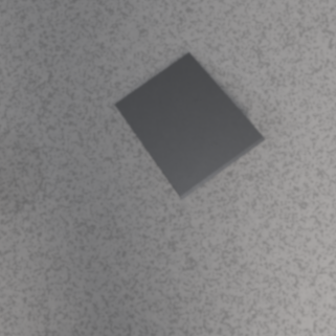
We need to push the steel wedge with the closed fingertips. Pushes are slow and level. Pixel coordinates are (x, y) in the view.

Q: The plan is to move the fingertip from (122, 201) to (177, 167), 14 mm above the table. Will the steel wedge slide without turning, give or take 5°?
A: No
